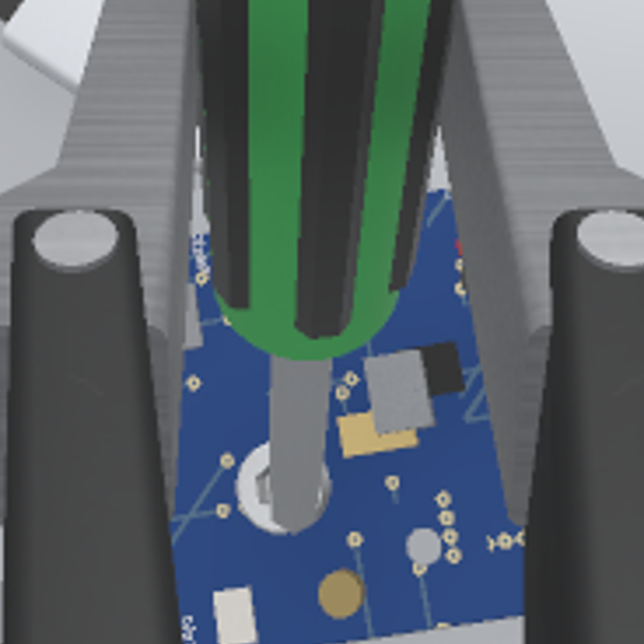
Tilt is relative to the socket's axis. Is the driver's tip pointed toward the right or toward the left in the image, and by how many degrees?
Toward the left, 9.4°

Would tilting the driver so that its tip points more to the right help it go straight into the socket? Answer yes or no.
yes

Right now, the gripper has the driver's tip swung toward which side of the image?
Left

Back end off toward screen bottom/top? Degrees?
Toward screen top, 20.4°

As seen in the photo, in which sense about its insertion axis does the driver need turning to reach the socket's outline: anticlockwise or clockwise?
anticlockwise

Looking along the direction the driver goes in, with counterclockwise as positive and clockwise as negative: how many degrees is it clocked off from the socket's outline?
-7.1°

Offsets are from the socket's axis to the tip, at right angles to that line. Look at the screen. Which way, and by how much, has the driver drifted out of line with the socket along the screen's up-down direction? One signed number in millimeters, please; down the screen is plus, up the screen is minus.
+2.8 mm

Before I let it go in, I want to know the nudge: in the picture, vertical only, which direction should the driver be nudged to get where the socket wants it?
Up

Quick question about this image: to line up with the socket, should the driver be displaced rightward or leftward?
It should be displaced leftward.
